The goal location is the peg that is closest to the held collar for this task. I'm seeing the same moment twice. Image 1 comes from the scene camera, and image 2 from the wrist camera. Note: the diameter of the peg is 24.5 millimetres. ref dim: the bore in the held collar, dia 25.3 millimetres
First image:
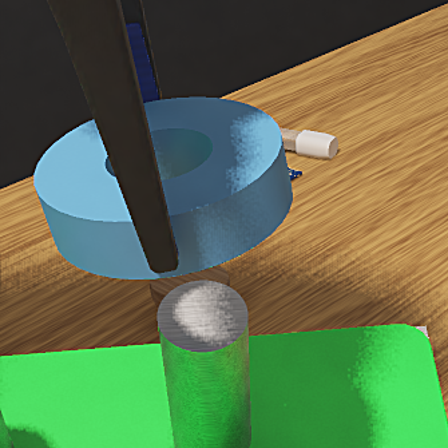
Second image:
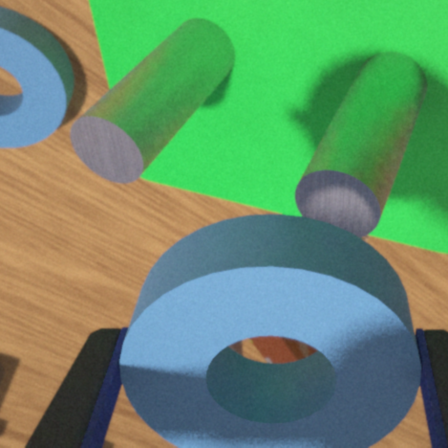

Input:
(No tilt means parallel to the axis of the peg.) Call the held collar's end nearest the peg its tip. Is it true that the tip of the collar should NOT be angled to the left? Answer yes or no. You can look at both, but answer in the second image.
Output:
yes

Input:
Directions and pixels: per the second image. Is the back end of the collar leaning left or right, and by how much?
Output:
Right, 15.5°

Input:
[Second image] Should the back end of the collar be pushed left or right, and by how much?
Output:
Left, 15.5°

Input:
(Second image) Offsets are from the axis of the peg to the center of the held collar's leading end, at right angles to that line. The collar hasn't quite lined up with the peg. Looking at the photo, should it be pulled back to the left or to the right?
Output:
It should be pulled back to the right.

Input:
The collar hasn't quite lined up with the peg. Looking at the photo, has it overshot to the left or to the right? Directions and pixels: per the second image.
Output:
It has overshot to the left.

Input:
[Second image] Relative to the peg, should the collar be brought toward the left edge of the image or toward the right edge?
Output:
It should be brought toward the right edge.

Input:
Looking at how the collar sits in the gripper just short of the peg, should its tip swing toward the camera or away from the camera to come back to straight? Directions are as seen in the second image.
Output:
Its tip should swing 13.6° toward the camera.

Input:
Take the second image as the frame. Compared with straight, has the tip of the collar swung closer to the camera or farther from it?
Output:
farther

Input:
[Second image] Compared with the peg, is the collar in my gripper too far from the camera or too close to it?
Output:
It's too close to the camera.
